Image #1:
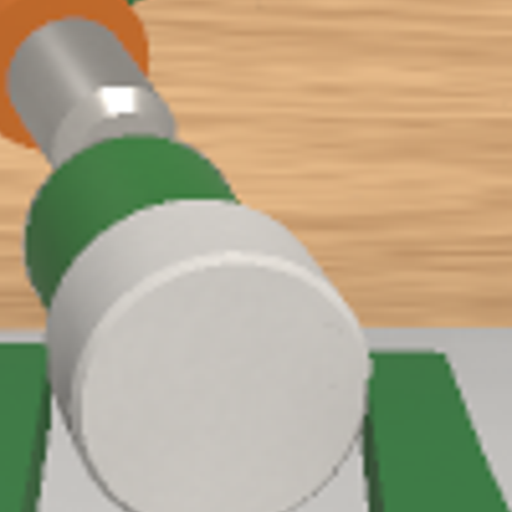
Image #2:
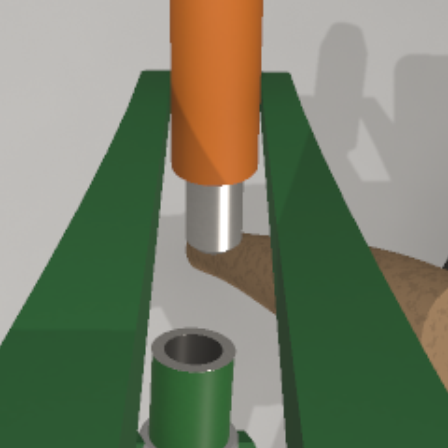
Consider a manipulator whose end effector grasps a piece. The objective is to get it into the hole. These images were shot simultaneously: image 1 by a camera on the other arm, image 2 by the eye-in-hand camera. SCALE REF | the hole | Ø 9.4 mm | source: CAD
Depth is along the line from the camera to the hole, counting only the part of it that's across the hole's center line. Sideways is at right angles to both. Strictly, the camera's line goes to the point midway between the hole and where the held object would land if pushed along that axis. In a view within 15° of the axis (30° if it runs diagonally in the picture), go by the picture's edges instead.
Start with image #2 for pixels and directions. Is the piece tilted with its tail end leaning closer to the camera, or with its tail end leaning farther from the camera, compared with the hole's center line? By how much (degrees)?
closer, 10°
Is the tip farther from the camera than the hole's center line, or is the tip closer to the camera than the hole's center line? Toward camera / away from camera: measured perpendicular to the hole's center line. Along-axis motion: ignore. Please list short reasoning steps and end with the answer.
Image #2: tip at [213, 243], hole at [193, 349]
Image #1: tip at [121, 154], hole at [132, 239]
Let g be the gap along the axis, d the offset away from image #2's camera, and s the offset to the right in image #2
s ≈ 2.2 mm
In image #2 it looks 16.0 mm out along the axis: 0.87 g + 0.5 d = 16.0
In image #1 it looks 5.3 mm out along the axis: 0.4 g - 0.92 d - 0.04 s = 5.3
Solving: g = 17.4 mm, d = 1.7 mm
=> farther
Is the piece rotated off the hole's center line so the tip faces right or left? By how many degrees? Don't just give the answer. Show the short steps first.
Tip at [213, 243]
30 mm back along its center line: [215, 66]
If it were straight, that would be at [224, 56]
The difference has a component of 8.2 px left
At about 6.8 px/mm, that's 8.2 / 6.8 = 1.2 mm
Its tail end leans asin(1.2 / 30) = 2° that way, so its tip points right
=> right, 2°
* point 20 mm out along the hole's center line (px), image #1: [73, 135]
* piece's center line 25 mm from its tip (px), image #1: [20, 7]
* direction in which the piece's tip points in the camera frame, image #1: [0.33, 0.48, -0.81]
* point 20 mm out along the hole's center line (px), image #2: [199, 231]
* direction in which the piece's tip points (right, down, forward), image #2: [-0.01, 0.93, 0.38]
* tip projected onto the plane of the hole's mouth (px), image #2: [207, 344]
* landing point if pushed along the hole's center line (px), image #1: [177, 245]
